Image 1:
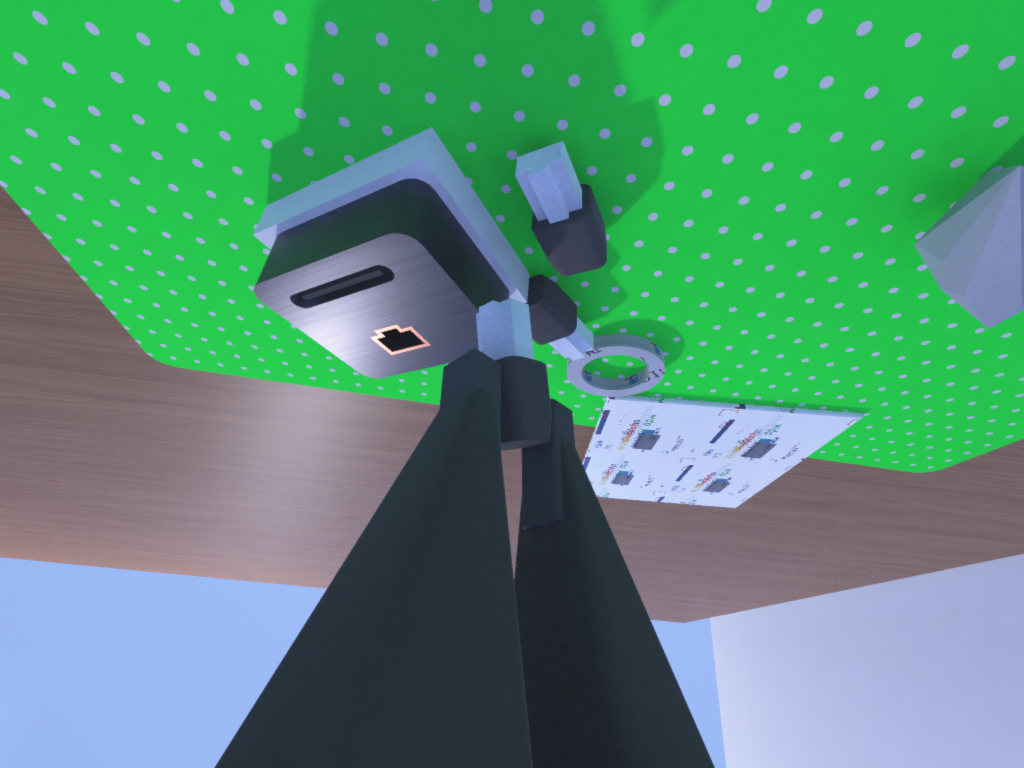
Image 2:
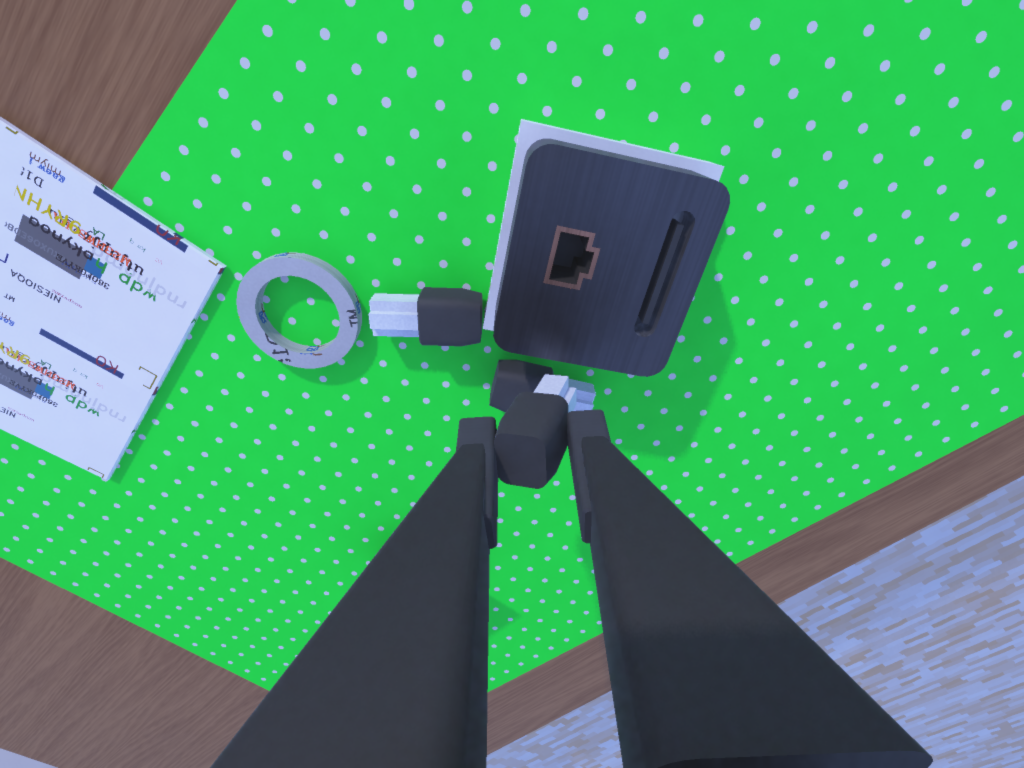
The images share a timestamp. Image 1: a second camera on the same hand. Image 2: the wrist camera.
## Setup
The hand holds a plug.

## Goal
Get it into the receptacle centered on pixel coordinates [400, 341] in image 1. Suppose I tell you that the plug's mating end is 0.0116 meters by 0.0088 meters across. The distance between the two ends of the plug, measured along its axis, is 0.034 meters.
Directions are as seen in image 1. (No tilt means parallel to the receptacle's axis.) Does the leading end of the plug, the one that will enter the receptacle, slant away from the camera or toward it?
toward

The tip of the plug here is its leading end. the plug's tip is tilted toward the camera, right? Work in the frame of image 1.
yes

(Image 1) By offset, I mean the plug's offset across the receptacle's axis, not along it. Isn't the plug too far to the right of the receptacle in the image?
Yes

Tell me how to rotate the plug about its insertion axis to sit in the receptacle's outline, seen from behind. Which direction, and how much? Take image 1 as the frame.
Clockwise, 15.6 degrees

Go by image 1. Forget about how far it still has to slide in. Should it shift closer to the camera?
No

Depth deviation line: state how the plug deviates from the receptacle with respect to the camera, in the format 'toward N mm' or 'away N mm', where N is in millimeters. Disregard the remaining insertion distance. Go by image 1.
toward 27.9 mm

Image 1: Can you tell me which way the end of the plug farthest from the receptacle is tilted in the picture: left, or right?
Right

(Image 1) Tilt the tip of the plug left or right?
Right
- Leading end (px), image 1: (501, 308)
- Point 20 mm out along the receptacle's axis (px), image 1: (386, 402)
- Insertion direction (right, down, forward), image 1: [0.08, -0.86, 0.50]
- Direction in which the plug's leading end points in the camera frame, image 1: [-0.09, -0.97, 0.25]
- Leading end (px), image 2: (557, 393)
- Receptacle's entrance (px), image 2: (568, 258)
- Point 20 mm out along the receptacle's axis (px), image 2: (577, 284)
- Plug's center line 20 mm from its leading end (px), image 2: (537, 430)
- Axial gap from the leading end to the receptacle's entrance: 3.4 mm
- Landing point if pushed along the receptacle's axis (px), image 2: (556, 387)
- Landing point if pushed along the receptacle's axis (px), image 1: (503, 297)
